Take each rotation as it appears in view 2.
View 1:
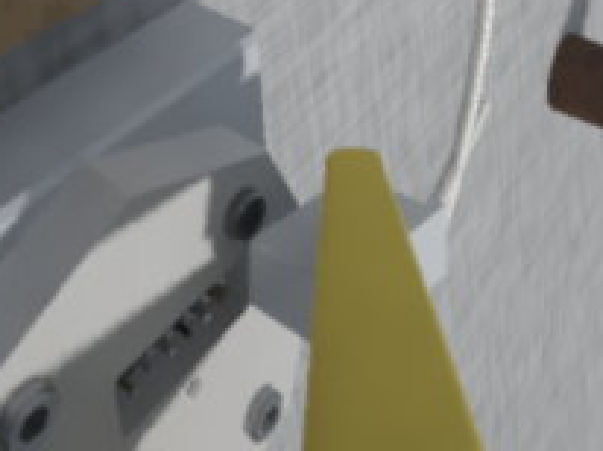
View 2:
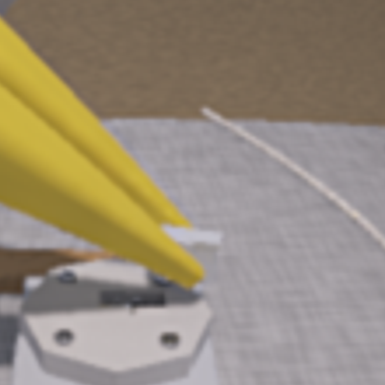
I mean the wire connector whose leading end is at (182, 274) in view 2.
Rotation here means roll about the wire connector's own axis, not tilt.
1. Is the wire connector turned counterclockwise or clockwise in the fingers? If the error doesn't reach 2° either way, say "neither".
clockwise

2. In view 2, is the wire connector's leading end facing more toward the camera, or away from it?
away
